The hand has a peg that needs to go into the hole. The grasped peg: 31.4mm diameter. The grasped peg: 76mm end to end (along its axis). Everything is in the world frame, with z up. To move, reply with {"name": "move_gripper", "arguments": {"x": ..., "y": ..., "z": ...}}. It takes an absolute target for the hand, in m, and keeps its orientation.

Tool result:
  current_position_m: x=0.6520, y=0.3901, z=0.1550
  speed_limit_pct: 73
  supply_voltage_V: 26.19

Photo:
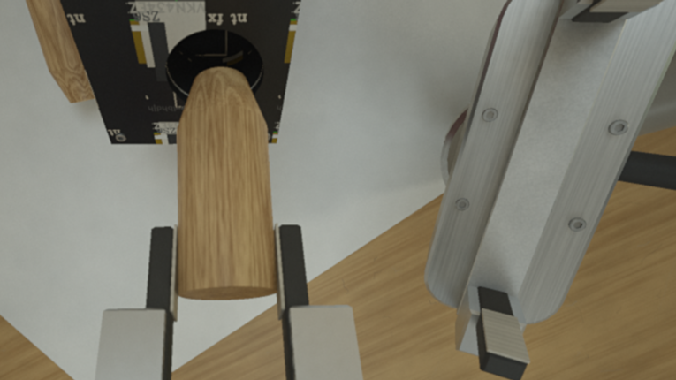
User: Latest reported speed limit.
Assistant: 73%

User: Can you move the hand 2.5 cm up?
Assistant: {"name": "move_gripper", "arguments": {"x": 0.6520, "y": 0.3901, "z": 0.1800}}
